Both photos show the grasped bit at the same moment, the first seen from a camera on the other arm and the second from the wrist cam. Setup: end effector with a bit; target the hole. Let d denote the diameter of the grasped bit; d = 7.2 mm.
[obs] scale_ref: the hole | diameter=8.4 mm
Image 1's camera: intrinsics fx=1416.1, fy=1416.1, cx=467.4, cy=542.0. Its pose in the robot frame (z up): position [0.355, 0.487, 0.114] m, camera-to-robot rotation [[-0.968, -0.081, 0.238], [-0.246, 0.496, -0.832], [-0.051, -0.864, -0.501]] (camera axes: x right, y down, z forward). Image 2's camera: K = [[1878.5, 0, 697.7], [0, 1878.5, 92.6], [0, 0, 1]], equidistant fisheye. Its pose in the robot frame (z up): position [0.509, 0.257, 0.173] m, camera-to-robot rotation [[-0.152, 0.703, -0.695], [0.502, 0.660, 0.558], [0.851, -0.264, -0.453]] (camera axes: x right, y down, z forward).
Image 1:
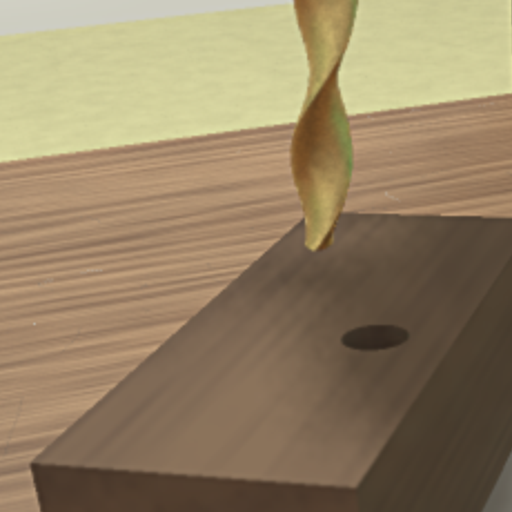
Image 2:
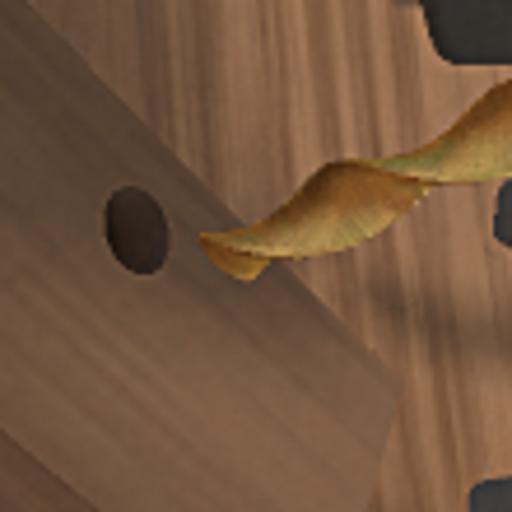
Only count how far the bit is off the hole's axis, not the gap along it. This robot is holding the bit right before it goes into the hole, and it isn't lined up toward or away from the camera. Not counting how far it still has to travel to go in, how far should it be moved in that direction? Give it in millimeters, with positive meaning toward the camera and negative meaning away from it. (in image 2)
-3.0 mm
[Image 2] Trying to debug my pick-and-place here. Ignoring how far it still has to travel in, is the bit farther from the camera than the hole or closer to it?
Closer
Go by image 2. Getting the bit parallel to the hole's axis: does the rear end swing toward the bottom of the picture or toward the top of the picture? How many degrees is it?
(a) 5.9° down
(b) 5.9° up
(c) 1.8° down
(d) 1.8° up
a
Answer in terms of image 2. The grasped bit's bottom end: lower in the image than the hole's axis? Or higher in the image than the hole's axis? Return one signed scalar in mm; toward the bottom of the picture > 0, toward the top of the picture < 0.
+4.6
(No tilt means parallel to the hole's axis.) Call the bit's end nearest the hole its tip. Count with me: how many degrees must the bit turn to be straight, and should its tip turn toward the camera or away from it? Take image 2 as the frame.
4.2 degrees, away from the camera.
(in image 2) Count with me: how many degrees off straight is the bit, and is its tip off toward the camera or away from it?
4.2 degrees, toward the camera.
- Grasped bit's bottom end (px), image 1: [319, 241]
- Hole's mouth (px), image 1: [375, 337]
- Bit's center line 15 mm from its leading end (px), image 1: [322, 111]
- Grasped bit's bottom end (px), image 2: [227, 256]
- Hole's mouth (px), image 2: [137, 230]
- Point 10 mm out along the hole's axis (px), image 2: [212, 206]
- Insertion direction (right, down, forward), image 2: [-0.85, 0.26, 0.45]
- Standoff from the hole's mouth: 12.5 mm
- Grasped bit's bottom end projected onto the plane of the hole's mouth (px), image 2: [130, 285]
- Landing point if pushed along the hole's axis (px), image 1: [330, 340]
